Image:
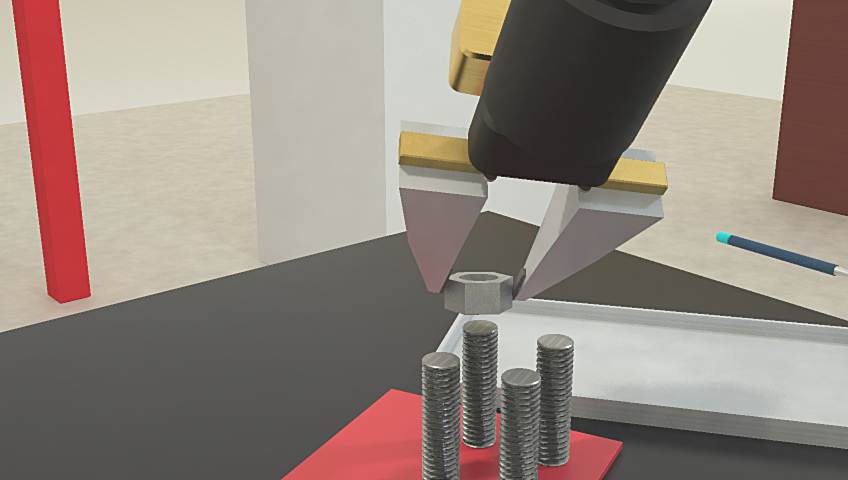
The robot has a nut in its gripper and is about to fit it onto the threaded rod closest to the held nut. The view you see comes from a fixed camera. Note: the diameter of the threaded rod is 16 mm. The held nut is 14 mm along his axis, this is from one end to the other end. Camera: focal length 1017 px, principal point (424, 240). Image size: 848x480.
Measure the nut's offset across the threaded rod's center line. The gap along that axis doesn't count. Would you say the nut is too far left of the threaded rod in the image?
Yes
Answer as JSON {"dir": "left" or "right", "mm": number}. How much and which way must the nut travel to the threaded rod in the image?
{"dir": "right", "mm": 0.9}
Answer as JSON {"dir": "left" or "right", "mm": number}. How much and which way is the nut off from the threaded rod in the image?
{"dir": "left", "mm": 0.9}
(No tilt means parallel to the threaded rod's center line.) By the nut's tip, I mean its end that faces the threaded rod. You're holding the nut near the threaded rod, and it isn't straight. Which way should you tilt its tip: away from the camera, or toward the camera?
away
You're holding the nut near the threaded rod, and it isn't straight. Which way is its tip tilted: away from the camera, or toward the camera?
toward
